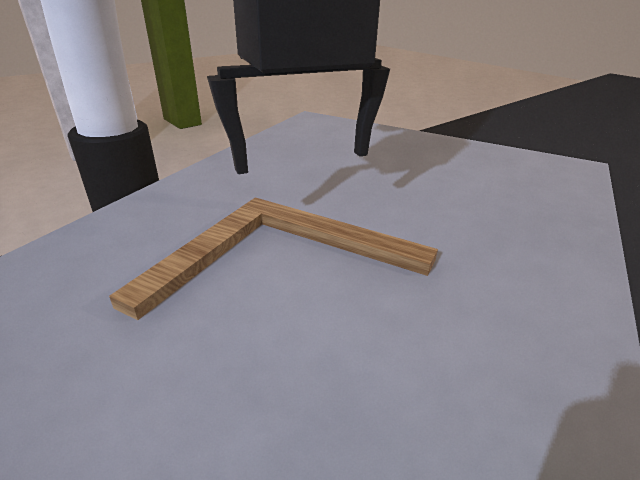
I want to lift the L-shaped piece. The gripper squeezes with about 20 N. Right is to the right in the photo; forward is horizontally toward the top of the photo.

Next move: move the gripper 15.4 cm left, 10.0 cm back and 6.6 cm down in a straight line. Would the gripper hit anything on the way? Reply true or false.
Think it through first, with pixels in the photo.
Path of the gripper's tip: (304, 161) to (60, 313)
Height above the table: 6.2 cm to -0.4 cm
After 15.2 cm, a finger hits the L-shaped piece at (191, 256).
Answer: true
